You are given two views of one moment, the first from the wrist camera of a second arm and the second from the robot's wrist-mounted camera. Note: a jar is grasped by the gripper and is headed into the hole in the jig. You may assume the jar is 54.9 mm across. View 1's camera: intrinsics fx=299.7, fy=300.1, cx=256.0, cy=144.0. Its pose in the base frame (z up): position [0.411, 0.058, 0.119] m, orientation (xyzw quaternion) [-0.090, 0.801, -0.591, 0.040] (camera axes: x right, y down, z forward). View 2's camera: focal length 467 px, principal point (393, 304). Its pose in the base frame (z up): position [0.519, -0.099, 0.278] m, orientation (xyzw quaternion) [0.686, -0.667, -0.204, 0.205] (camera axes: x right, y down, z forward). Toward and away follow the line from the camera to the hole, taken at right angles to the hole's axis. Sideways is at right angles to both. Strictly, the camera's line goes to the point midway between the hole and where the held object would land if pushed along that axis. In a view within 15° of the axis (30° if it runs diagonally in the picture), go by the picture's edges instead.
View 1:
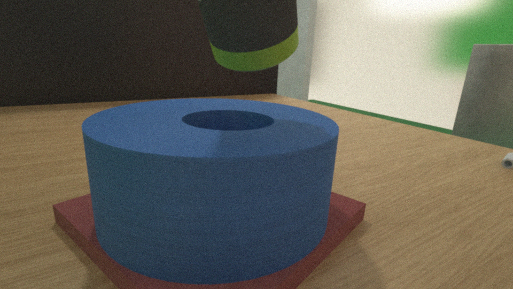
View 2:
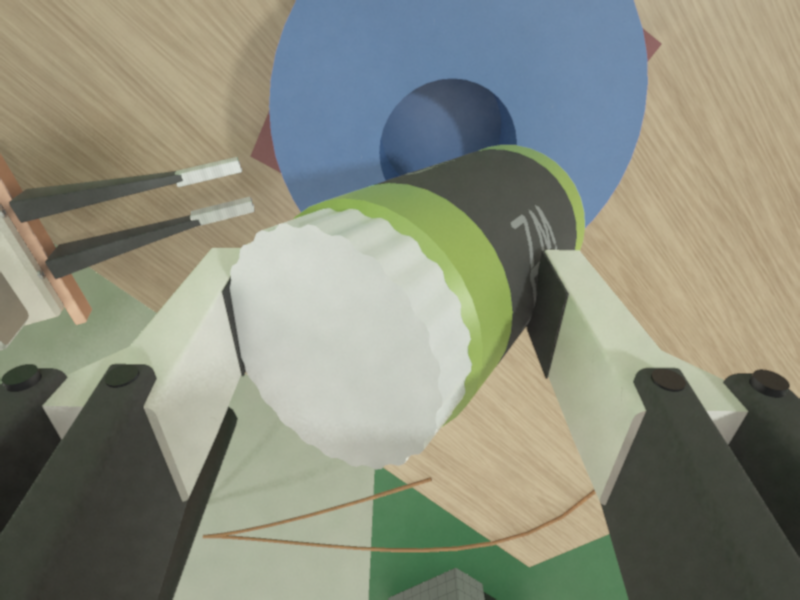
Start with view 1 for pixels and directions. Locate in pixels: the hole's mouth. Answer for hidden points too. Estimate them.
(228, 118)

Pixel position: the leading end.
(256, 48)

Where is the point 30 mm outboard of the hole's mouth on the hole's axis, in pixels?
(229, 70)

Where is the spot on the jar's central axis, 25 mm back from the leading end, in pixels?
(249, 9)

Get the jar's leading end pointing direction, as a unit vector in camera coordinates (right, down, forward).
[0.16, 0.67, 0.73]

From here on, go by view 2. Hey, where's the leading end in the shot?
(506, 223)

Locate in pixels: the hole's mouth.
(447, 153)

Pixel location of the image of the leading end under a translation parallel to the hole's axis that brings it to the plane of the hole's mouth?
(487, 182)

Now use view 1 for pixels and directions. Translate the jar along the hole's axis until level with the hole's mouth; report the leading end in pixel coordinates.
(253, 114)

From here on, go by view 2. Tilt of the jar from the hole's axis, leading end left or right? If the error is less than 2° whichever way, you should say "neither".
Right

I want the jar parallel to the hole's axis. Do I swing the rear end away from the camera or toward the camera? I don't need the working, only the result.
Away

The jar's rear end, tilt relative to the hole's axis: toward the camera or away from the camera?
Toward

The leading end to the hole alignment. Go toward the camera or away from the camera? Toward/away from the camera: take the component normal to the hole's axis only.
Toward

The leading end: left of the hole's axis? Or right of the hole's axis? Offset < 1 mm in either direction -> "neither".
Right

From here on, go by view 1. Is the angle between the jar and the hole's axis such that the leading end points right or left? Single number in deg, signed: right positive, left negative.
12

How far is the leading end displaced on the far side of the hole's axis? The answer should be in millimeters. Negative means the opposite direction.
15.2
